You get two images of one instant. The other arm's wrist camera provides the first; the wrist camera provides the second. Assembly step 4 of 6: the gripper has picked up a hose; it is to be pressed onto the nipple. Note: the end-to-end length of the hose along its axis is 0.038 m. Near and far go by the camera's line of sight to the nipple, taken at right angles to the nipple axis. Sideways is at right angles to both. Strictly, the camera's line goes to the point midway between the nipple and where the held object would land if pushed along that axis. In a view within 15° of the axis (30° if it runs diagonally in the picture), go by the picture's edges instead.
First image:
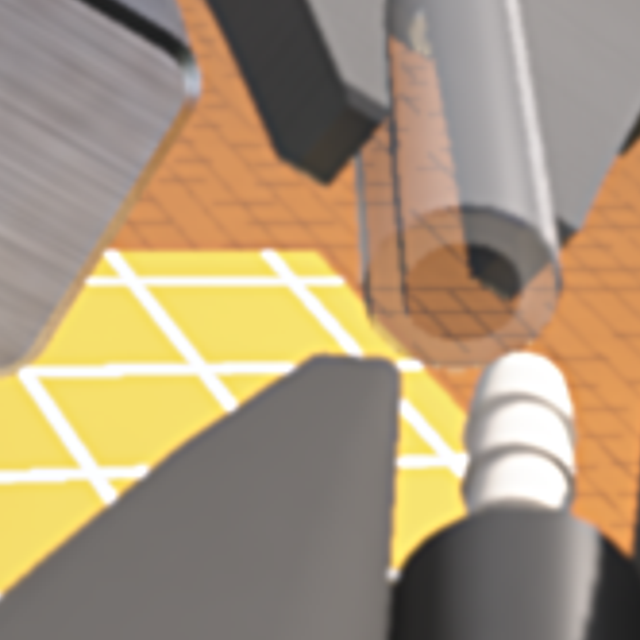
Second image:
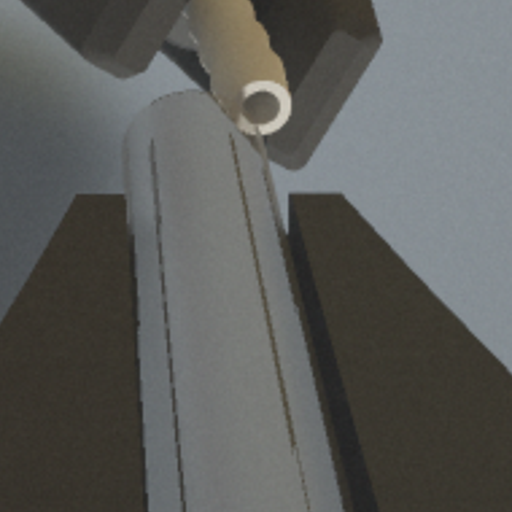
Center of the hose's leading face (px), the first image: [462, 292]
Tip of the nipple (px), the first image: [518, 391]
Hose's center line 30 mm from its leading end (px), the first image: [429, 2]
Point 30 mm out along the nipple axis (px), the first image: [521, 120]
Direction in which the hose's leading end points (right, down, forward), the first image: [0.02, 0.67, -0.74]
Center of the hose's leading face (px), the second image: [192, 150]
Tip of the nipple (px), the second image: [261, 108]
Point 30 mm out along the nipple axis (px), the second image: [417, 450]
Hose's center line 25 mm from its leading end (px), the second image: [234, 439]
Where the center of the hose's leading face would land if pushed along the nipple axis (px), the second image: [188, 138]
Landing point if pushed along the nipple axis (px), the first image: [461, 308]
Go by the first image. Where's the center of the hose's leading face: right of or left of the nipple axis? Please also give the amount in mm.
Left, 3.1 mm
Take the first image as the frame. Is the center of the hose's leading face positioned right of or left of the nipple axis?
Left
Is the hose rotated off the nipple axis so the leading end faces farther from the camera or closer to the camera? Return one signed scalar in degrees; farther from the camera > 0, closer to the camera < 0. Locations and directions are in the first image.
4.1
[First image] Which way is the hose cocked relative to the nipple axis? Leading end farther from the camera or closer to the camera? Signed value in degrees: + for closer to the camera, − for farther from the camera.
-4.1
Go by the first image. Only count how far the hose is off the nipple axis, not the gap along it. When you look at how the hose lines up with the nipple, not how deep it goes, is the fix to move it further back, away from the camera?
Yes
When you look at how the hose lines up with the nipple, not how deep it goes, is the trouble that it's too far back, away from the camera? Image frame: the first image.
No
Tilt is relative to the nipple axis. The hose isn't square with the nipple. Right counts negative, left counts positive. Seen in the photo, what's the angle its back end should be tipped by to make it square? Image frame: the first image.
-5.1°
